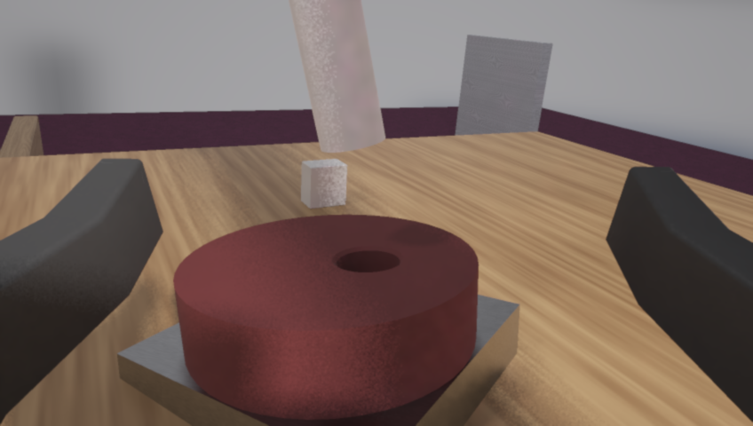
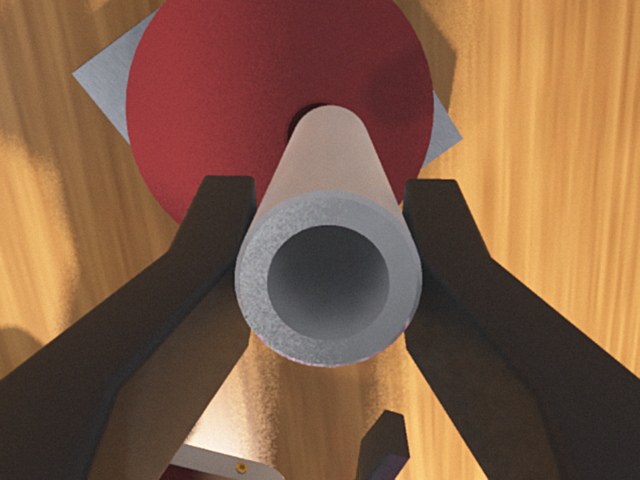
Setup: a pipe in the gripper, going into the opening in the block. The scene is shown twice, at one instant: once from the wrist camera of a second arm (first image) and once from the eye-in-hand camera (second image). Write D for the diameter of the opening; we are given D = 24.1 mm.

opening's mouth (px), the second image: (320, 136)
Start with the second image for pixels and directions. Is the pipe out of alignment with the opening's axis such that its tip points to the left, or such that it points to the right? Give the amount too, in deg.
9° right
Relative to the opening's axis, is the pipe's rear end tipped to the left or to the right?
left
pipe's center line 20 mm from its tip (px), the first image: (342, 87)
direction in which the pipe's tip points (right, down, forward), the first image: [0.18, 0.93, 0.32]
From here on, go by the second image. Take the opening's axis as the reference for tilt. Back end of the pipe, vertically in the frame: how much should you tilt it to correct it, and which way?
2°, down
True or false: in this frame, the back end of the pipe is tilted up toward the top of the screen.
True
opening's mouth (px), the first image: (368, 258)
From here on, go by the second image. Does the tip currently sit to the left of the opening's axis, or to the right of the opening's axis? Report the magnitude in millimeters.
2.9 mm left
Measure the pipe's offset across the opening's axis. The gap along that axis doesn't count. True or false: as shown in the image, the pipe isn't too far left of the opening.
False
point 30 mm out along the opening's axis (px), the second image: (333, 150)
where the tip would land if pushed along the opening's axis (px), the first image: (357, 256)
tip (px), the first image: (353, 143)
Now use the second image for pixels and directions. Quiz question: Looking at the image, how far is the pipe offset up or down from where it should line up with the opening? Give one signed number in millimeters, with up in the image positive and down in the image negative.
+3.9 mm
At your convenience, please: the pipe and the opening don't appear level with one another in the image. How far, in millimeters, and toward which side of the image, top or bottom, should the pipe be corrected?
Toward the bottom, 3.9 mm
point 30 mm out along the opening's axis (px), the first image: (365, 180)
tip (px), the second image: (330, 144)
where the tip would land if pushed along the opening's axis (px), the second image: (312, 125)
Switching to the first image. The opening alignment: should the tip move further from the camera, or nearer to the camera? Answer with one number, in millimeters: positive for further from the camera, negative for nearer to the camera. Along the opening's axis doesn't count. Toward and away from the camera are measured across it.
-2.7
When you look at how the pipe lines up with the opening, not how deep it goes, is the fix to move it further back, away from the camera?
No
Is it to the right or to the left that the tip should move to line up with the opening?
right
